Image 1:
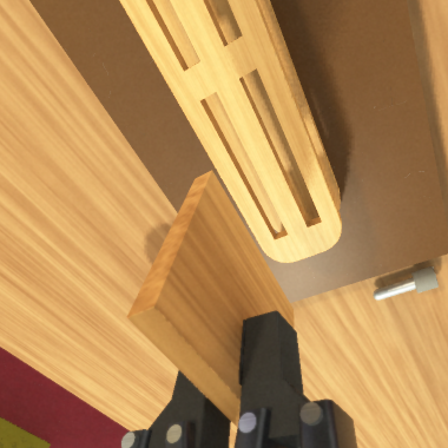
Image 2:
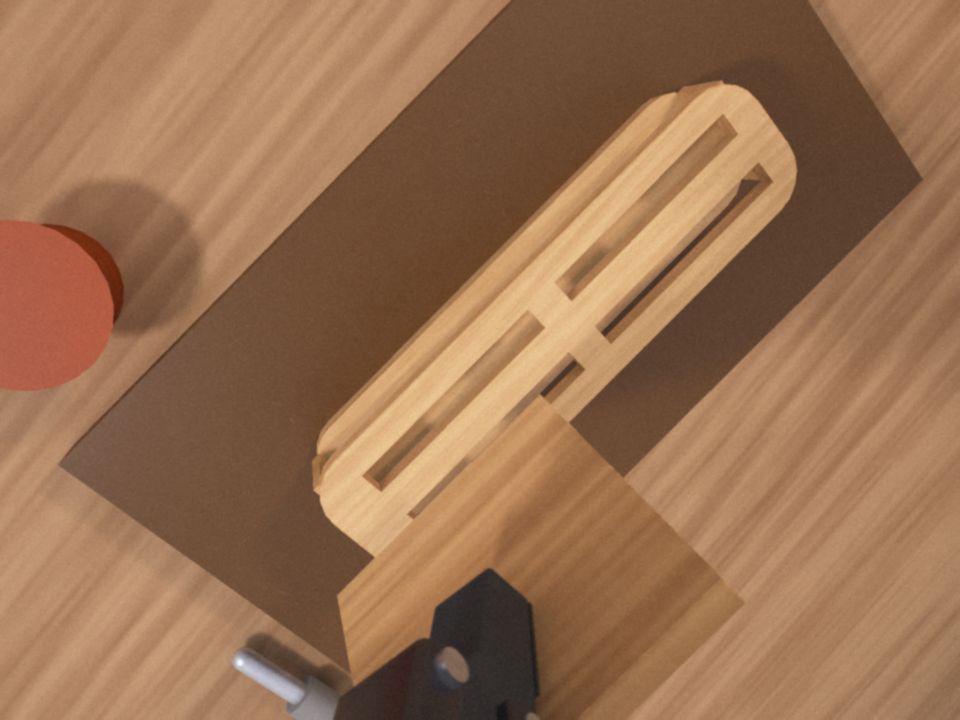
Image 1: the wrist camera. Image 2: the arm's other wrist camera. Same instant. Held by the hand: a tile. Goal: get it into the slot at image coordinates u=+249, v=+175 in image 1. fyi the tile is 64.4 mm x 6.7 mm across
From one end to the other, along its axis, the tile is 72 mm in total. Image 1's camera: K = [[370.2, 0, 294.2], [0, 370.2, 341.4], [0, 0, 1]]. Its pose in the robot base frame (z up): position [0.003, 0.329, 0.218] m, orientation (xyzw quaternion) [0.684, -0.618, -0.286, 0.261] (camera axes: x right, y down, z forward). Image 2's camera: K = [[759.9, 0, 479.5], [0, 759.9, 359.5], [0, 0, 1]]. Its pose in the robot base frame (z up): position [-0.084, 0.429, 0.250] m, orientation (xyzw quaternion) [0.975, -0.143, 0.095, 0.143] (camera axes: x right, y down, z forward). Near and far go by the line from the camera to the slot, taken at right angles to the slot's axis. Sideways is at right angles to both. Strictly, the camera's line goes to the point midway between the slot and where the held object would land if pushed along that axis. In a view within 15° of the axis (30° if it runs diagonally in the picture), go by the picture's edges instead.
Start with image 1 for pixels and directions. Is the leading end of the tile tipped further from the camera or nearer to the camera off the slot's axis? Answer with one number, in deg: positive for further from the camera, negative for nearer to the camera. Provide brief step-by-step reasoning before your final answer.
Leading end at [251, 252]
50 mm back along its center line: [238, 342]
If it were straight, that would be at [225, 345]
The difference has a component of 6.6 px nearer to the camera
At about 2.35 px/mm, that's 6.6 / 2.35 = 2.8 mm
Its rear end leans asin(2.8 / 50) = 3° that way, so its leading end points further from the camera
=> 3
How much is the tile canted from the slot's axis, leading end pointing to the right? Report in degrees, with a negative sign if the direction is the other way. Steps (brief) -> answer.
Leading end at [251, 252]
50 mm back along its center line: [238, 342]
If it were straight, that would be at [225, 345]
The difference has a component of 11.0 px to the right
At about 3.49 px/mm, that's 11.0 / 3.49 = 3.2 mm
Its rear end leans asin(3.2 / 50) = 4° that way, so its leading end points to the left
=> -4
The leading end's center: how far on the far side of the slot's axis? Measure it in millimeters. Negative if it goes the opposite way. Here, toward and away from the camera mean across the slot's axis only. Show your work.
Image 1: leading end at [251, 252], slot at [249, 175]
Image 2: leading end at [447, 503], slot at [453, 401]
Let g be the gap along the axis, d the offset away from image 1's camera, and s the offset to the right in image 1
s ≈ 10.5 mm
In image 1 it looks 24.7 mm out along the axis: 0.4 g + 0.91 d - 0.07 s = 24.7
In image 2 it looks 18.6 mm out along the axis: 0.36 g - 0.51 d + 0.78 s = 18.6
Solving: g = 42.2 mm, d = 9.4 mm
=> 9.4
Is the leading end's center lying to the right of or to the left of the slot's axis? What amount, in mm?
10.5 mm right
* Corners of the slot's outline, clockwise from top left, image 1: [199, 100], [216, 91], [288, 234], [274, 240]
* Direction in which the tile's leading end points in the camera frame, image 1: [-0.01, -0.69, 0.72]
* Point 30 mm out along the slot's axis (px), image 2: [477, 439]
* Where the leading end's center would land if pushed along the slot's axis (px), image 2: [419, 438]
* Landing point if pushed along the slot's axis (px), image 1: [264, 203]
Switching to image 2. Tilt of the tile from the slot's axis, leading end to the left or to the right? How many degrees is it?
1° left
